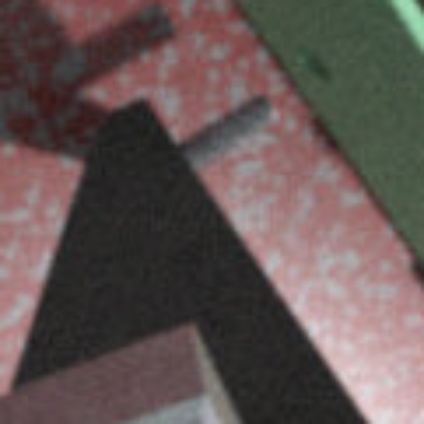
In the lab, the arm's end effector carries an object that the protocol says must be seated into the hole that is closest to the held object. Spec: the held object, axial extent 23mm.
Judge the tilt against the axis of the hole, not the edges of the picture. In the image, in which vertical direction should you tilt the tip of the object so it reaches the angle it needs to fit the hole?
Up
